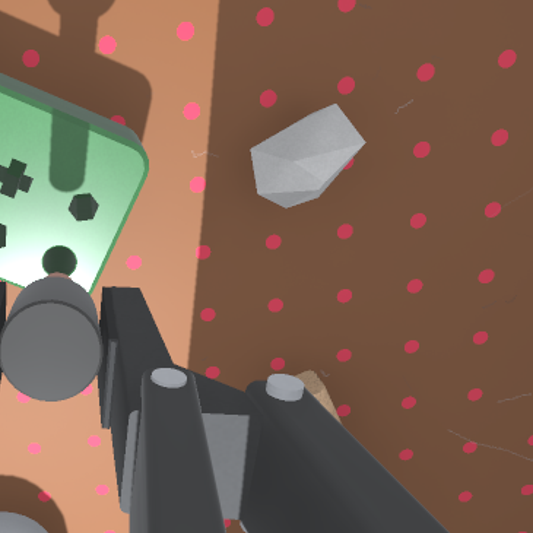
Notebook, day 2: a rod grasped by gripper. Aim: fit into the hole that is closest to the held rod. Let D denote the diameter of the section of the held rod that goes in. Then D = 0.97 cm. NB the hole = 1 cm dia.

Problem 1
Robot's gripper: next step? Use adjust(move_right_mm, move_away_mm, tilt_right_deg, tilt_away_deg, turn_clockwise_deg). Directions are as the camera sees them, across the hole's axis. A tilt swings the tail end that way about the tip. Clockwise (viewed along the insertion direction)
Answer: adjust(0.3, 4.7, 1, 12, 0)
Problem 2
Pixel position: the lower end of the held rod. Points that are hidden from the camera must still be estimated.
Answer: [57, 291]
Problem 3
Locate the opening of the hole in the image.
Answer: [59, 262]
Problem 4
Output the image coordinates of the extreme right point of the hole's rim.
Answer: [75, 262]
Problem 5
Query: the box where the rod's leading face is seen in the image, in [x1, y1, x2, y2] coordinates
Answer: [38, 272, 76, 310]
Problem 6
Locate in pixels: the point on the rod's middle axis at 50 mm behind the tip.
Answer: [51, 338]
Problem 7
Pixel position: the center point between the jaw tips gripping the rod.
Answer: [52, 323]
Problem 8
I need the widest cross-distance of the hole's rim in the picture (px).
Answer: 33 px
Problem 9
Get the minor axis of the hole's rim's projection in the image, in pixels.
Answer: 31 px
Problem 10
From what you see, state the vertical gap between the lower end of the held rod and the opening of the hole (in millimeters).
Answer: 35.1 mm
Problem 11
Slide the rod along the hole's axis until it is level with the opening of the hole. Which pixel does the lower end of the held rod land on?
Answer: [59, 247]
